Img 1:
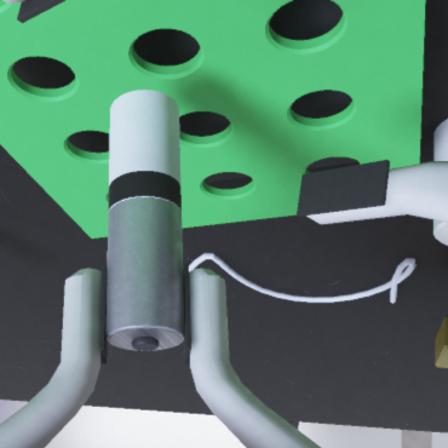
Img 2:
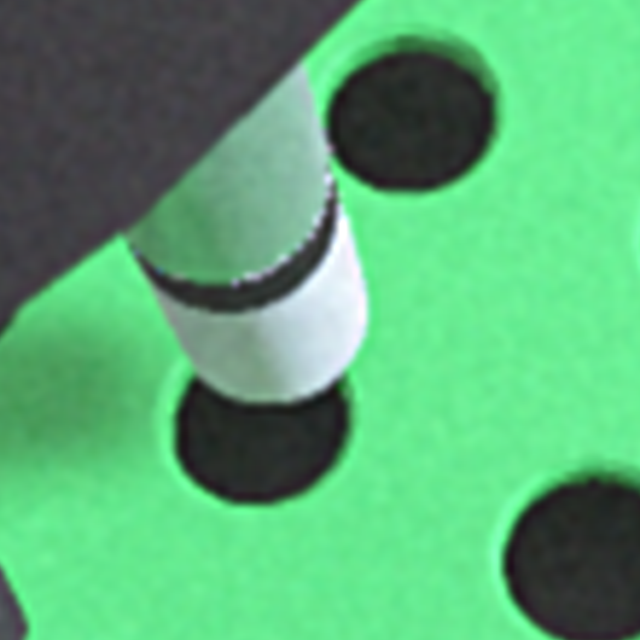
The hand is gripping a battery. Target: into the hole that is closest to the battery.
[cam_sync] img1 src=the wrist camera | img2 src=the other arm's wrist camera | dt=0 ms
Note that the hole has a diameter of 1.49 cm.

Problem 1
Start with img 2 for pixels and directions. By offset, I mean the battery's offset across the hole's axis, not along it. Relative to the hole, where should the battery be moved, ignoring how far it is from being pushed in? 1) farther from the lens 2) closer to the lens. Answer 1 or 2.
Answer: 2
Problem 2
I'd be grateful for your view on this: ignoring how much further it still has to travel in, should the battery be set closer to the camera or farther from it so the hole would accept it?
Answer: closer
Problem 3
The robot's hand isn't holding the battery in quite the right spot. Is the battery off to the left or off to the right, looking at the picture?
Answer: It's off to the right.
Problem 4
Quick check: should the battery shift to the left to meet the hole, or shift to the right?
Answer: It should shift to the left.
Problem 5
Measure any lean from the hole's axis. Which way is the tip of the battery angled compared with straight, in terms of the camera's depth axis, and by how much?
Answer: Away from the camera, 2°
